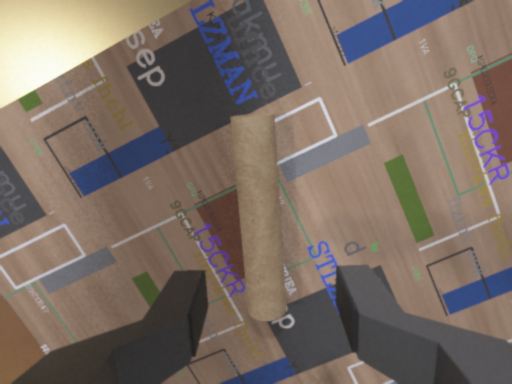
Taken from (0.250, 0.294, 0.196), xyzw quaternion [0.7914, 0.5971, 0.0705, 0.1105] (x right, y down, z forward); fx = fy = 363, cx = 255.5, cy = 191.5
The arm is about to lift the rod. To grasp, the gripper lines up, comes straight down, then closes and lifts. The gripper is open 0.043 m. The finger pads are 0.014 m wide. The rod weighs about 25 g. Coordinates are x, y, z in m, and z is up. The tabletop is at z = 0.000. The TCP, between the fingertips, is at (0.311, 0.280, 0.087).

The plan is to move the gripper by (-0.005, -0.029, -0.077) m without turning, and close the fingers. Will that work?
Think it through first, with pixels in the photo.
Open fingertips: (175, 220) and (254, 217)
Their height above the table: 0.010 m
Way in: a finger hits the rod at (261, 237).
Answer: No.
